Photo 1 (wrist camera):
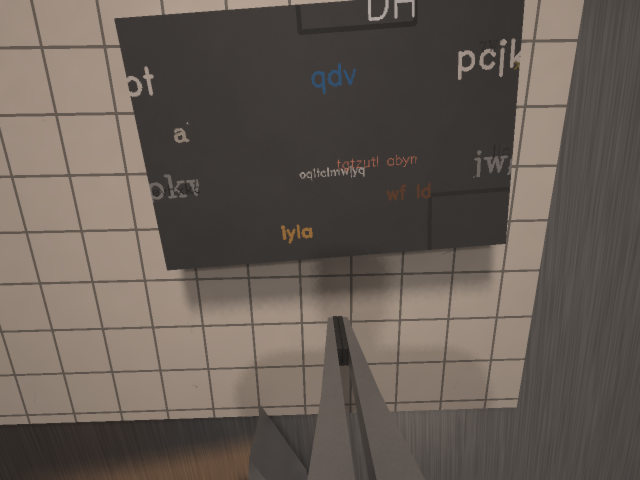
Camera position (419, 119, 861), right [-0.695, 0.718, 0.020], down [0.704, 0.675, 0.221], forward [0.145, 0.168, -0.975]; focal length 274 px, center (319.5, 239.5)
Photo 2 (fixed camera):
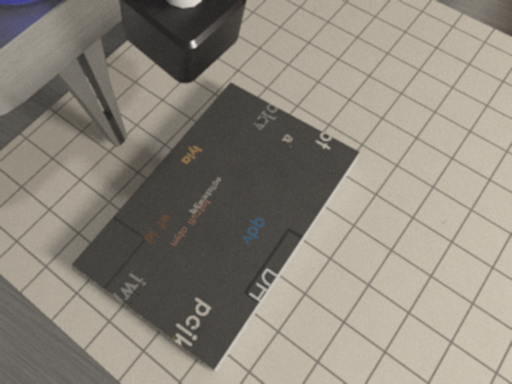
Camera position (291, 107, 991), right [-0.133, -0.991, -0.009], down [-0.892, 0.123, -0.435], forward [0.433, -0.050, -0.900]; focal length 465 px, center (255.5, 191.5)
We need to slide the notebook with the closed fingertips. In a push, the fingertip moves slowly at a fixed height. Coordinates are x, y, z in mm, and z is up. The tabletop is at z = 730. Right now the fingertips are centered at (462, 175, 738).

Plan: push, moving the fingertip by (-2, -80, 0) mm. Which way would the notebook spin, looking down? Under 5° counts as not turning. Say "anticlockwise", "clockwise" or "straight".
clockwise

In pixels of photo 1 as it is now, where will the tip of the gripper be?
(212, 207)
